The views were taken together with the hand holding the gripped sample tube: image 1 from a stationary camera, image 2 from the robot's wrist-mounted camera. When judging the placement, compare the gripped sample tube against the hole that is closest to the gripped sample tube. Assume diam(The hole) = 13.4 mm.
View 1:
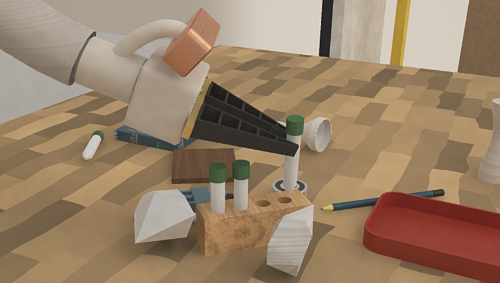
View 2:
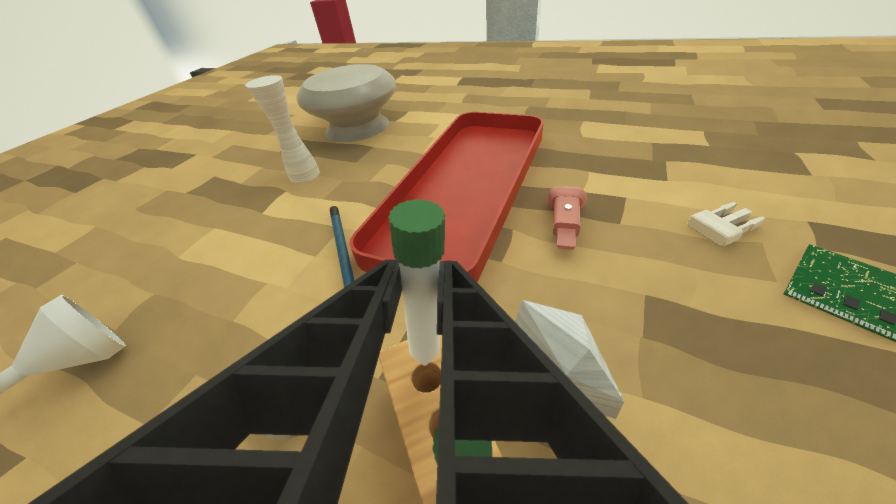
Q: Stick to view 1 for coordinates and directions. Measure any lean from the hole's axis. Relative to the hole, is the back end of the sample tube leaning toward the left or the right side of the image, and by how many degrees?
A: Toward the right side, 2 degrees
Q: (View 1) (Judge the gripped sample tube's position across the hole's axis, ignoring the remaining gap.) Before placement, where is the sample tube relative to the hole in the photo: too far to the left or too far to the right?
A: It's too far to the right.
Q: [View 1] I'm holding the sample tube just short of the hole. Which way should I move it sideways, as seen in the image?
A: Left.
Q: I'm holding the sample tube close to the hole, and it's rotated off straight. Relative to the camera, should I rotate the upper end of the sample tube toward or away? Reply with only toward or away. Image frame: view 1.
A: away
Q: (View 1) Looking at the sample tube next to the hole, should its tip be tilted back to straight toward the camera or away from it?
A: Its tip should be tilted back toward the camera.
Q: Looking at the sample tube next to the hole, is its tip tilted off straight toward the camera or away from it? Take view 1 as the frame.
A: Its tip is tilted off away from the camera.
